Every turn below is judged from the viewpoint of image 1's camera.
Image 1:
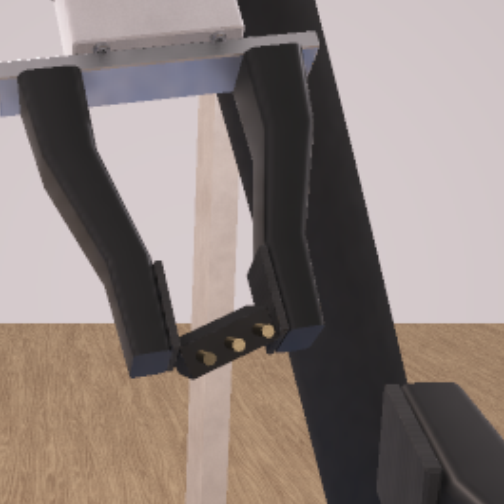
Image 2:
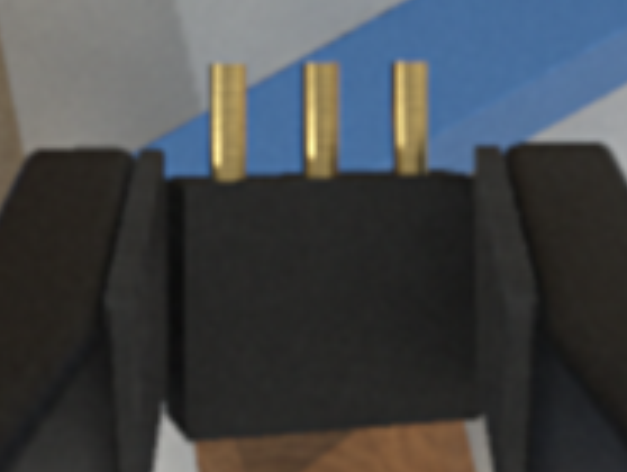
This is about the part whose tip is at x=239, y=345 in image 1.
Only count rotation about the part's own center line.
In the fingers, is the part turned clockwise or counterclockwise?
counterclockwise
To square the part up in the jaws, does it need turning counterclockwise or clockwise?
clockwise
